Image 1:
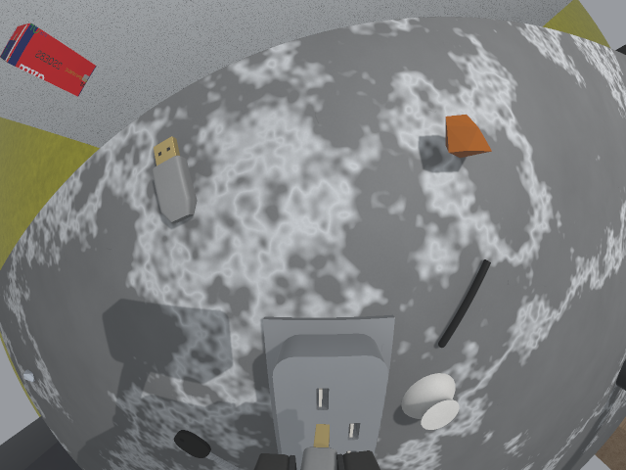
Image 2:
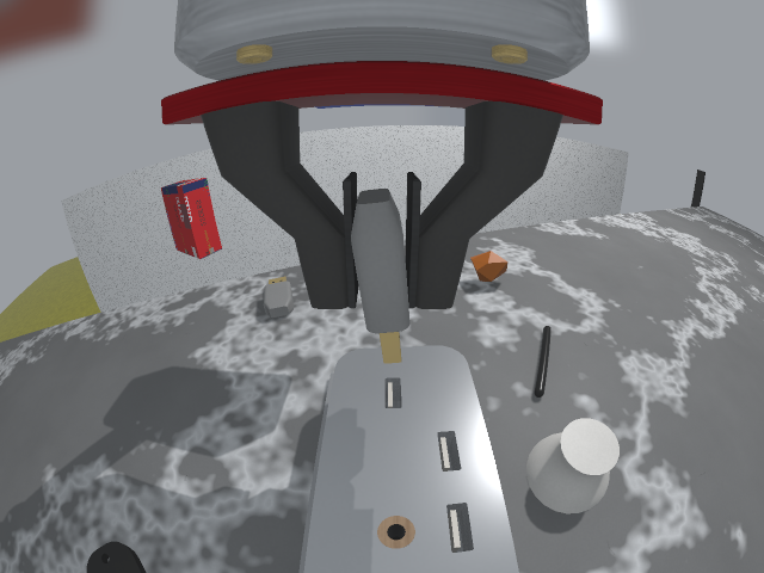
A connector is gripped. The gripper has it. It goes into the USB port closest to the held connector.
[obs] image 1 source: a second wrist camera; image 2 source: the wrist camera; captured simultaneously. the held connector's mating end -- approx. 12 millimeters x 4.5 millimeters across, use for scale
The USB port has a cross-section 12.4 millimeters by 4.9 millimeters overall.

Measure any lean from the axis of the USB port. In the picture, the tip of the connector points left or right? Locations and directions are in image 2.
right
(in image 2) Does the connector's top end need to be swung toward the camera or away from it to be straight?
The top end needs to be swung away from the camera.
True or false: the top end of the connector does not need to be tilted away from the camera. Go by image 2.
False
